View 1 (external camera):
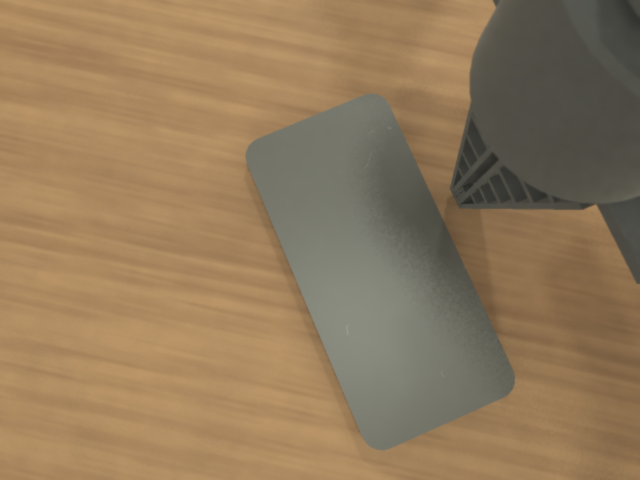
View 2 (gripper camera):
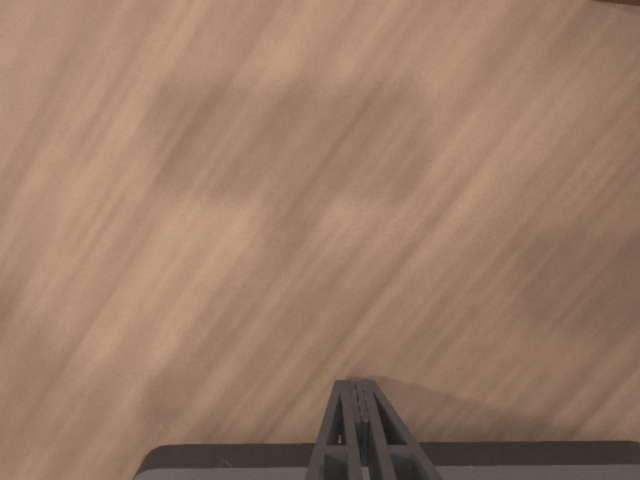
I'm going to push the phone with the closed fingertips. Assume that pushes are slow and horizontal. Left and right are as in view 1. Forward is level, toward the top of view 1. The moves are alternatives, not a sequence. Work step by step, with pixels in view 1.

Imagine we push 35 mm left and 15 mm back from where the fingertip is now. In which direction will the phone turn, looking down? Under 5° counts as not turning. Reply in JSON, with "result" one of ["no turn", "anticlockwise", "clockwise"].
Center of mass: [375, 264]
Path: [465, 193] to [393, 224]
Looking along the push, its line passes 14 mm right of the center of mass.
Pushing on the right turns it counterclockwise.
Answer: {"result": "anticlockwise"}

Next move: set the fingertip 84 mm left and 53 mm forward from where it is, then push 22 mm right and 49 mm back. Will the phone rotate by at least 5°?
Center of mass: [375, 264]
Path: [291, 89] to [337, 185]
The line of the push goes through the center of mass.
That leaves almost no lever to turn it.
Answer: No.
